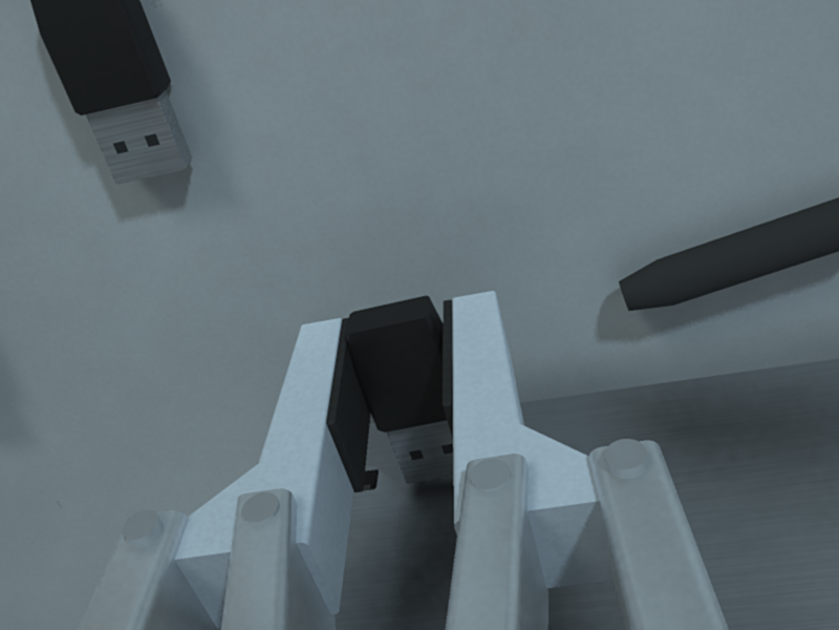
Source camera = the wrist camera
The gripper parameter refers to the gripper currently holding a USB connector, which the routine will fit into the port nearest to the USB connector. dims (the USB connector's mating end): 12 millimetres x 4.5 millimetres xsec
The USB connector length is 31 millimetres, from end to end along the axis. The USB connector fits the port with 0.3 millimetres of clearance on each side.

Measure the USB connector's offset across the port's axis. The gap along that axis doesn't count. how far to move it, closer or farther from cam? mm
farther, 6.3 mm

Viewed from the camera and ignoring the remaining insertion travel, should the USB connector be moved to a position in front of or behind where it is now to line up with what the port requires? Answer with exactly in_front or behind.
behind

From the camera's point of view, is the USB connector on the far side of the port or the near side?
The near side

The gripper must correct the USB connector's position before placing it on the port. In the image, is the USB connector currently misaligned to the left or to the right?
To the right

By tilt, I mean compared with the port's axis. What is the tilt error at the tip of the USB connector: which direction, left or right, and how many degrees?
Right, 3°
